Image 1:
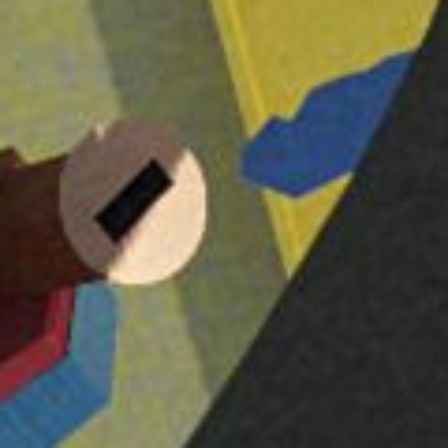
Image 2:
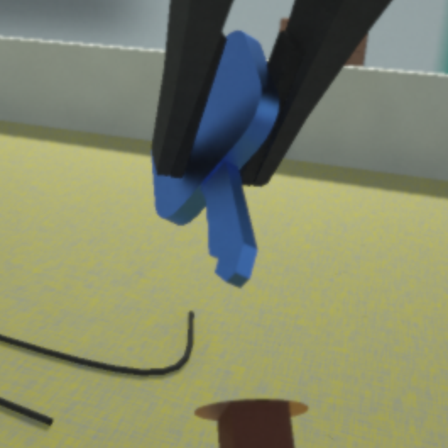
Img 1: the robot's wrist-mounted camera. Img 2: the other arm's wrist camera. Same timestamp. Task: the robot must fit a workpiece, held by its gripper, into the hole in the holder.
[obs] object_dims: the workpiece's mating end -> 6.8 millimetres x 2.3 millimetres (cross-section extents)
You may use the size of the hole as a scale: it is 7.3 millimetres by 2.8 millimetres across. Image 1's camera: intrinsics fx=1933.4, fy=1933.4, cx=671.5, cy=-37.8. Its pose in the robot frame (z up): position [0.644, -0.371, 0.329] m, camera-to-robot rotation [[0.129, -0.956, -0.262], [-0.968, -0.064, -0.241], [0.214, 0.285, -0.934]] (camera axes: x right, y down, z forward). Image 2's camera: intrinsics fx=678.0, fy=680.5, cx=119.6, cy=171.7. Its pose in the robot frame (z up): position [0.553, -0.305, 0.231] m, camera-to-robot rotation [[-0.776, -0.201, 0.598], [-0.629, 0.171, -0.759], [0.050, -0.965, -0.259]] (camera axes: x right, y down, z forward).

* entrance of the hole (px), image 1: (134, 200)
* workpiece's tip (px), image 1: (251, 169)
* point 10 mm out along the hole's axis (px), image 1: (208, 180)
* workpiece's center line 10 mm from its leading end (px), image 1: (360, 114)
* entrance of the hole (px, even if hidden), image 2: (250, 411)
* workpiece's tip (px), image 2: (237, 280)
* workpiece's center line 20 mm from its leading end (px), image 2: (218, 179)
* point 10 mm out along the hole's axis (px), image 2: (242, 324)
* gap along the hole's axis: 16 mm
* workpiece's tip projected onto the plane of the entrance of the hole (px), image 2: (250, 411)
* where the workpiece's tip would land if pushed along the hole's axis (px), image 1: (133, 200)
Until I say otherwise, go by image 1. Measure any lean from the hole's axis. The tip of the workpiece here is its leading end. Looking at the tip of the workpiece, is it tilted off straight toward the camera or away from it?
Toward
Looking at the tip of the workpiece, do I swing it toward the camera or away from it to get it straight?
Away
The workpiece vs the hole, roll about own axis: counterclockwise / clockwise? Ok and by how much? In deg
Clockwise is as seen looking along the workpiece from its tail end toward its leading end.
31° counterclockwise
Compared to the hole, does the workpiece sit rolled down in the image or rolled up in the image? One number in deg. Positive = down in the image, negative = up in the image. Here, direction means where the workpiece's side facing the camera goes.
31
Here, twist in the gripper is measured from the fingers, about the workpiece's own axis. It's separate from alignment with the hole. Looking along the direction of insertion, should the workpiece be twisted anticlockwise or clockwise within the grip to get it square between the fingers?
clockwise
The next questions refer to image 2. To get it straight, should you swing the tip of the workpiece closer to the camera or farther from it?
farther
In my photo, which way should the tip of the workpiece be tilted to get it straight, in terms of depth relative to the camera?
Away from the camera
